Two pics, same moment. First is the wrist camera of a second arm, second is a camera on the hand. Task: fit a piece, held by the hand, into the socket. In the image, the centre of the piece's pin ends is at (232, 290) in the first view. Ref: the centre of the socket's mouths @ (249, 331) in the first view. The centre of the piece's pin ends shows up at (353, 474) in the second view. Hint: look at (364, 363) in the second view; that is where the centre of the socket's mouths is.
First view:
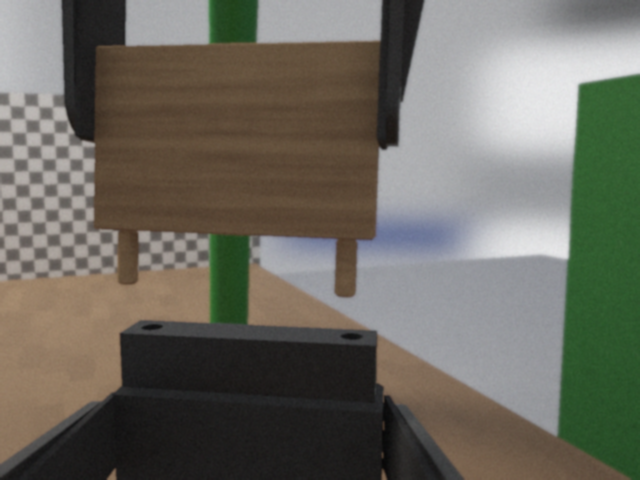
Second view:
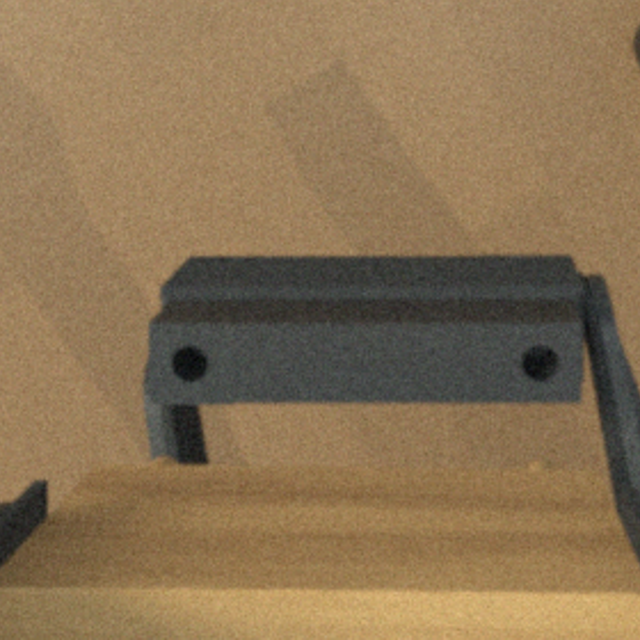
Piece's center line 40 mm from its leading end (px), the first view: (237, 79)
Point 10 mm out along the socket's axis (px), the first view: (248, 285)
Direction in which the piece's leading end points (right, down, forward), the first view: [-0.03, 1.00, 0.04]
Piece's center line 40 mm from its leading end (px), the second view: (323, 615)
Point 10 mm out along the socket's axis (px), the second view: (358, 389)
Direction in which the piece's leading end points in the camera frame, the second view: [-0.01, 0.01, 1.00]
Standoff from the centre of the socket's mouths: 11 mm
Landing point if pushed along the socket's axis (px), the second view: (360, 440)
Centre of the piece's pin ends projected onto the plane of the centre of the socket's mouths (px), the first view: (233, 346)

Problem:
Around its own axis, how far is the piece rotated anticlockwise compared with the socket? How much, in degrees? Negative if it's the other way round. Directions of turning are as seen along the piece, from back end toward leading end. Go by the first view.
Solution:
-1

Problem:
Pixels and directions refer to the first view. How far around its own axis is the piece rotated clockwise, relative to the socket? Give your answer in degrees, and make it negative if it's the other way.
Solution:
+1

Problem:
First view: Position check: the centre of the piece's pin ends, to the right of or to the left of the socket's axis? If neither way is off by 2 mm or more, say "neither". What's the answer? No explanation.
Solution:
Left

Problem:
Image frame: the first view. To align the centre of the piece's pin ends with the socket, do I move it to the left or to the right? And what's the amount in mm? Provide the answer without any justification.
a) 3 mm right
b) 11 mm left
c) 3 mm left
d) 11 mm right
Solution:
a

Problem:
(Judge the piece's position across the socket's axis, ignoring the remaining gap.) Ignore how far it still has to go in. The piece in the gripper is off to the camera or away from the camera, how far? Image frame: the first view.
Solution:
To the camera, 9 mm.

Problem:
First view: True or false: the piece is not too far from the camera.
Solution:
True

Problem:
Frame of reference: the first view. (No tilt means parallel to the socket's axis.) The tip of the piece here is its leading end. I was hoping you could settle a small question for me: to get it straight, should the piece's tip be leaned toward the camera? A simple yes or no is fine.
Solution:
No

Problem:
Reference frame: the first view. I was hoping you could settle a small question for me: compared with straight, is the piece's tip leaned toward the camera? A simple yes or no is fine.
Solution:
Yes

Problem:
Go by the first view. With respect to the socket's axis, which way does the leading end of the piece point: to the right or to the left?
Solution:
Left

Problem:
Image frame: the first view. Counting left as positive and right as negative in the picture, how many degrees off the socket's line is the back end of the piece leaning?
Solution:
-2°

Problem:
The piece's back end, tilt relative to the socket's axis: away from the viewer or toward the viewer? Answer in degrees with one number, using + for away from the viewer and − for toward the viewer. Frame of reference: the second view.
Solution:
-5

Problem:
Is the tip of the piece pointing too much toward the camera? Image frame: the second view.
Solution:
No
